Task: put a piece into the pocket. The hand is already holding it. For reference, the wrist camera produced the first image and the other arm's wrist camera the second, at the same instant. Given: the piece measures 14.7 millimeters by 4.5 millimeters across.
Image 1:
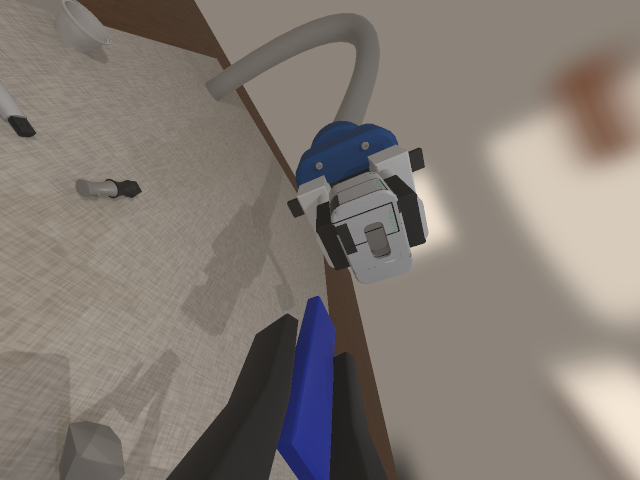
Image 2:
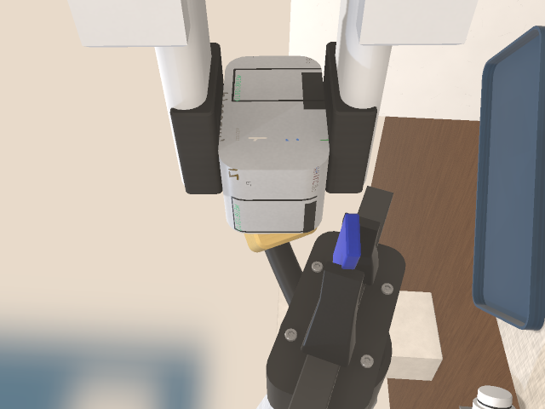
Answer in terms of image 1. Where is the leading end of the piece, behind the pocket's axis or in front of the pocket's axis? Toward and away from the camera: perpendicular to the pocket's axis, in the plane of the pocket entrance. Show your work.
Leading end at (321, 313), pocket at (377, 241)
Gap along the axis ≈ 23.9 mm
Pushed straight in, it lands at (321, 268)
Its miss has a component of 17.2 px away from the viewer
Scale that way ≈ 1.91 px/mm
Offset = 17.2 / 1.91 = 9.0 mm
Final answer: Behind
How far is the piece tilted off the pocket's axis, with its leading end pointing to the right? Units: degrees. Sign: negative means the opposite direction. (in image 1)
2
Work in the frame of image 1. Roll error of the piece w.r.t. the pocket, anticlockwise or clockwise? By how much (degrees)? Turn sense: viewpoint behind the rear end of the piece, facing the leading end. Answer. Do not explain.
Anticlockwise, 2°
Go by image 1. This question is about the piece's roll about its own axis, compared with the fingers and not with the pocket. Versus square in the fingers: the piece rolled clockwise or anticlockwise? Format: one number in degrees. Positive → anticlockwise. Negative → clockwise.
-20
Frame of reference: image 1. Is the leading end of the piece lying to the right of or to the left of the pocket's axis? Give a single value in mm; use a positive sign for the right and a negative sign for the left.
-25.1
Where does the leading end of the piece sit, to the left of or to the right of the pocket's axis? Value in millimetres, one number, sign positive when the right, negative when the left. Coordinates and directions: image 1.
-25.1
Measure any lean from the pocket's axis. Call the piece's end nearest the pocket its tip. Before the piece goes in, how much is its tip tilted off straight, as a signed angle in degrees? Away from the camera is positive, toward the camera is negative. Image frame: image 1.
+14°
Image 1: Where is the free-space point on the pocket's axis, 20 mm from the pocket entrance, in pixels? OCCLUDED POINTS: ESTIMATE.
(391, 274)
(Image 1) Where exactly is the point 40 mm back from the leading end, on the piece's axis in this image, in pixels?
(301, 461)
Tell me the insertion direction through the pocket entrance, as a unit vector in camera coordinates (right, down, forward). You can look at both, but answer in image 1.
[0.02, -0.53, 0.85]
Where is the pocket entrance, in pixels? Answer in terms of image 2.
(268, 173)
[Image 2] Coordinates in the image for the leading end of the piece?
(353, 233)
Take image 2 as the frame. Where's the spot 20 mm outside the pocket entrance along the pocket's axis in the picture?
(269, 215)
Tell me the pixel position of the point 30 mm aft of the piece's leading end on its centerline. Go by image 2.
(342, 263)
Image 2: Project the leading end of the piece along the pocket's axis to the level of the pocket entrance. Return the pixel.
(362, 183)
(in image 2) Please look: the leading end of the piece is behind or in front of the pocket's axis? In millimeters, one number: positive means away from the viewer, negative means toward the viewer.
-1.3
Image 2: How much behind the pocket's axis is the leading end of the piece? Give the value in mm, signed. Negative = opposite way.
-1.3
